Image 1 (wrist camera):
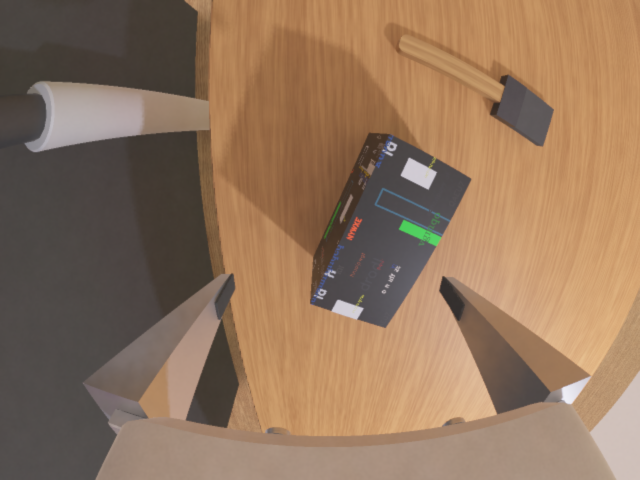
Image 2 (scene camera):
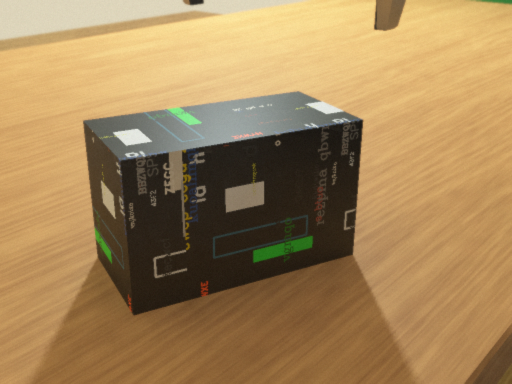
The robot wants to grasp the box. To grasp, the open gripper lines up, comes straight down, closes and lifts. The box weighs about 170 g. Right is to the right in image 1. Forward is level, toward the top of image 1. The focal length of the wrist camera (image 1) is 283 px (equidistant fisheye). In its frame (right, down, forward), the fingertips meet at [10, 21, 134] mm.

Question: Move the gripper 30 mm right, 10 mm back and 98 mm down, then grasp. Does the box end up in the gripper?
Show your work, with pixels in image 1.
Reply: Open fingertips: [306, 230] and [428, 233]
Their height above the table: 41 mm
Way in: clear.
The fingers overlap it by 41 mm from their tips.
Width at the pads: 73 mm
Once gripped, the pads press on it about 20° from head-on.
Weight: about 170 g
Center of mass: [379, 225], 7 mm horizontally from the middle of where it's gripped
The pads can hold that.
Answer: Yes.

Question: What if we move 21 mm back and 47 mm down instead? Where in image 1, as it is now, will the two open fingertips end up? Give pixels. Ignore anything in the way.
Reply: [258, 272] and [410, 274]

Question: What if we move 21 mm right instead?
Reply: [276, 282] and [474, 281]

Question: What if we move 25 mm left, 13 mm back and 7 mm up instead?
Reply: [190, 307] and [394, 315]

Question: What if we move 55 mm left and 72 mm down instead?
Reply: [192, 230] and [328, 232]
